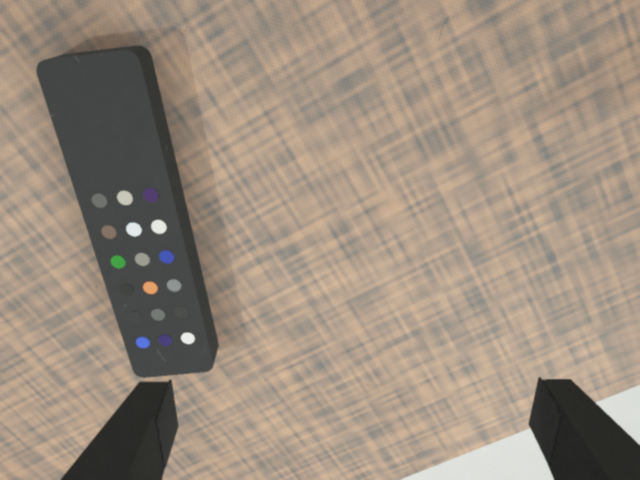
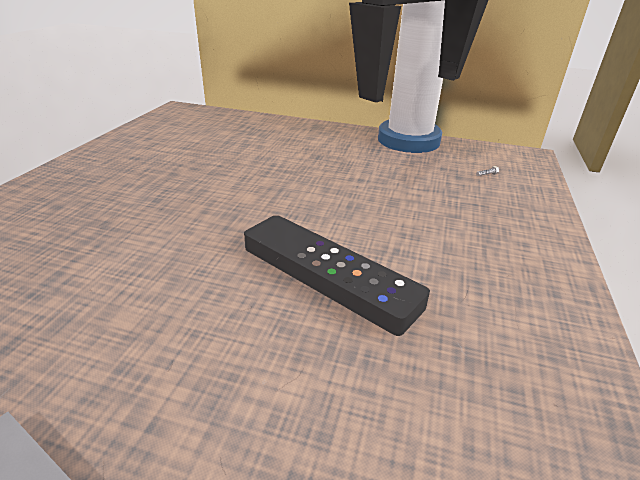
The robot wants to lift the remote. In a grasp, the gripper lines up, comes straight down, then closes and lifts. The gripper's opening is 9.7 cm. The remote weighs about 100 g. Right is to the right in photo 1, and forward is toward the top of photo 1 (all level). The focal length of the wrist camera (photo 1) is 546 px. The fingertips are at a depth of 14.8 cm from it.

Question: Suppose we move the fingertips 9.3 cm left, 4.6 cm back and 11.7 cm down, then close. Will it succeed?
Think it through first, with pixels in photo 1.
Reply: Open fingertips: (54, 311) and (248, 310)
Their height above the table: 2.1 cm
Way in: clear.
Between the pads: nothing. They close 0.3 cm short of it.
Answer: No.

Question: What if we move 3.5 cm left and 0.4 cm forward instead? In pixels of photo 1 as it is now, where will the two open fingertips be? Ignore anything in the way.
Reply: (43, 392) and (406, 390)

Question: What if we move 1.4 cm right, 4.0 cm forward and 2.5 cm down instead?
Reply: (231, 229) and (575, 227)

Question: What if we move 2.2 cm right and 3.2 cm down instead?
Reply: (267, 333) and (567, 332)

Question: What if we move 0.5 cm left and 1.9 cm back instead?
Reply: (164, 455) and (503, 452)

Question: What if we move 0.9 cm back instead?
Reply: (179, 429) and (527, 427)

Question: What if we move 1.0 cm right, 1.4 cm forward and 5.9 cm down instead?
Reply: (236, 257) and (507, 256)

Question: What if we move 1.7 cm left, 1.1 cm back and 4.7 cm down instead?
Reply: (162, 335) and (434, 333)

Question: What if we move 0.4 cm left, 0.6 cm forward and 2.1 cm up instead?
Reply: (133, 447) and (553, 445)
